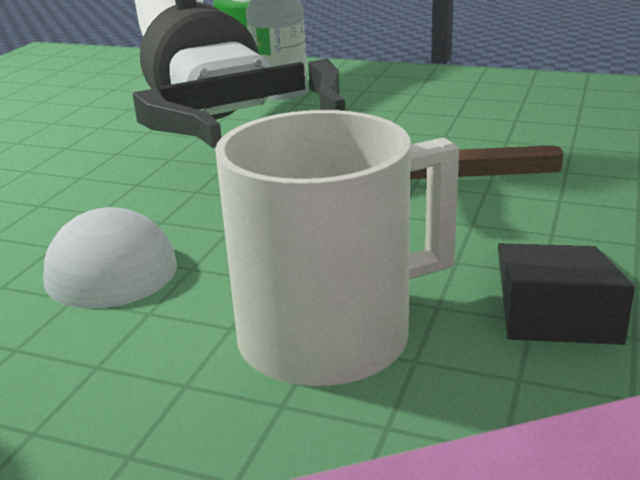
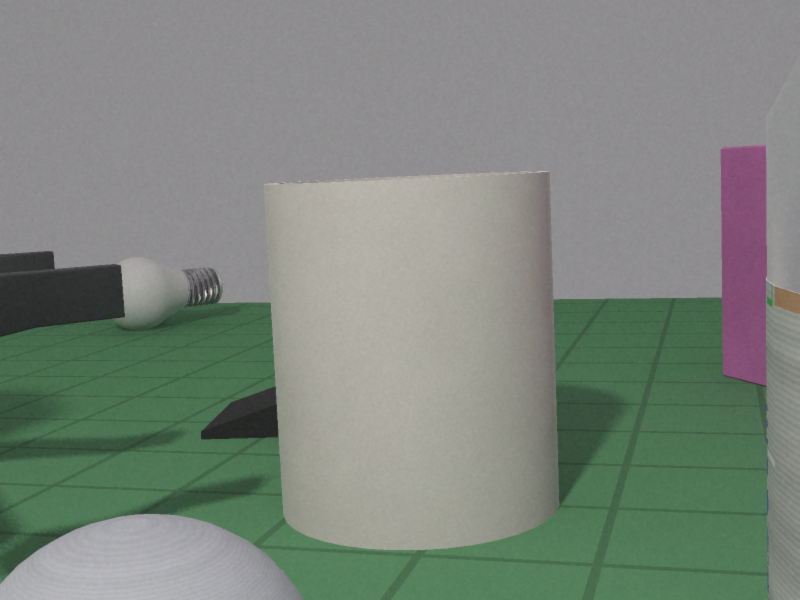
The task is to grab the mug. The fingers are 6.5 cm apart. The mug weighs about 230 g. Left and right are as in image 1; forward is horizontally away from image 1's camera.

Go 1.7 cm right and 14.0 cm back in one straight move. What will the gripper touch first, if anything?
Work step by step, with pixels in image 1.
Path of the gripper's tip: (280, 123) to (310, 252)
Height above the table: 7.2 cm to 7.2 cm
After 6.8 cm, a finger hits the mug at (356, 148).
Answer: The mug
